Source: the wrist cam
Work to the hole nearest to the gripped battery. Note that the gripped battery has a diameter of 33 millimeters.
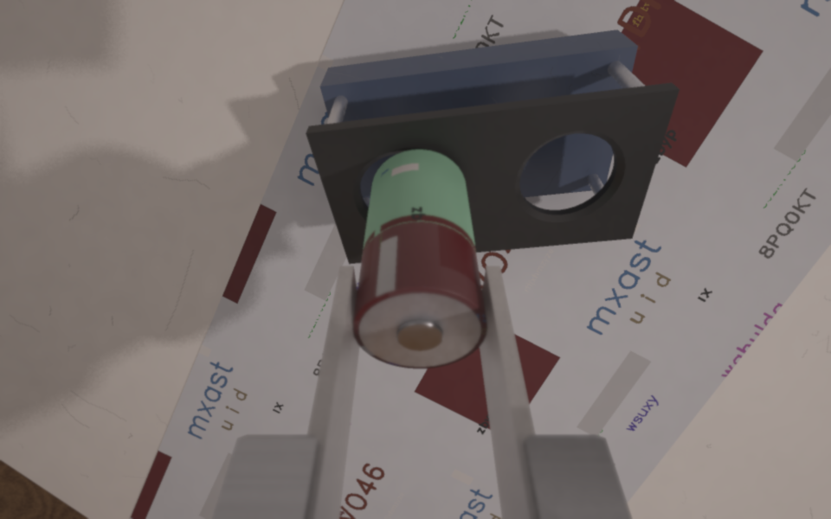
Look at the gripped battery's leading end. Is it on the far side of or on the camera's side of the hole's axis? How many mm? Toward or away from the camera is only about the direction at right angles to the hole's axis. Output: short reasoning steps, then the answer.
Leading end at [418, 191], hole at [405, 197]
Gap along the axis ≈ 2.8 mm
Pushed straight in, it lands at [418, 187]
Its miss has a component of 10.5 px towards the camera
Scale that way ≈ 2.32 px/mm
Offset = 10.5 / 2.32 = 4.5 mm
Answer: Camera's side, 4.5 mm
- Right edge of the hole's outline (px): [450, 198]
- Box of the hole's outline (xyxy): [359, 156, 450, 232]
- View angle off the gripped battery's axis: 34 degrees
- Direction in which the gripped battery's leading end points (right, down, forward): [0.00, -0.69, 0.72]
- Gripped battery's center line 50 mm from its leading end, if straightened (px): [419, 299]
